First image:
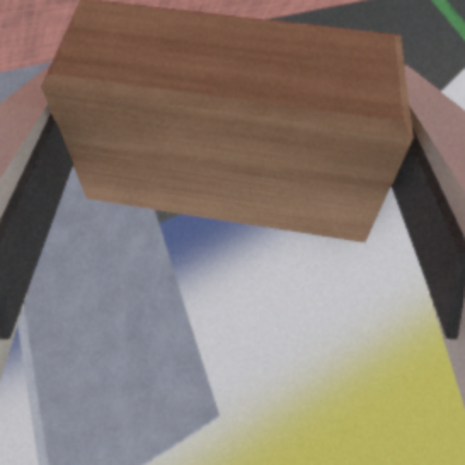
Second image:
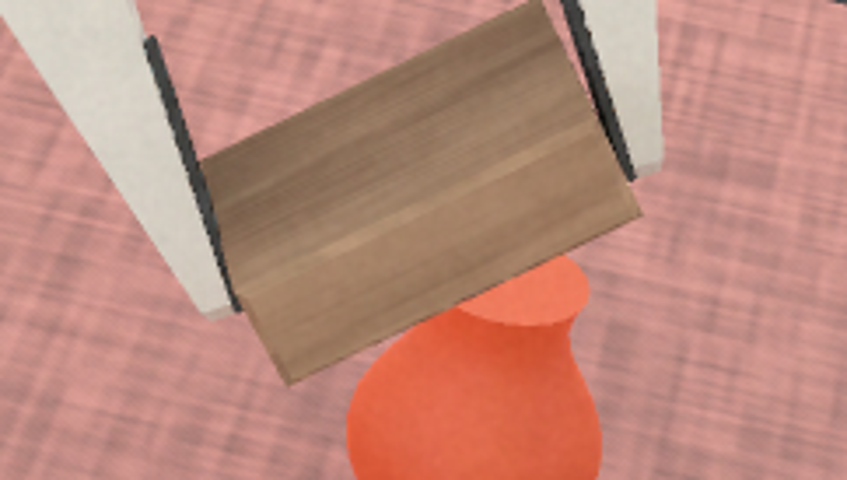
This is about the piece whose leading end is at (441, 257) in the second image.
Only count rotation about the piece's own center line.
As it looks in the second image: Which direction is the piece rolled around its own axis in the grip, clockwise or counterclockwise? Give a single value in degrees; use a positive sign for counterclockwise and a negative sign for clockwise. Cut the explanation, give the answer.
8
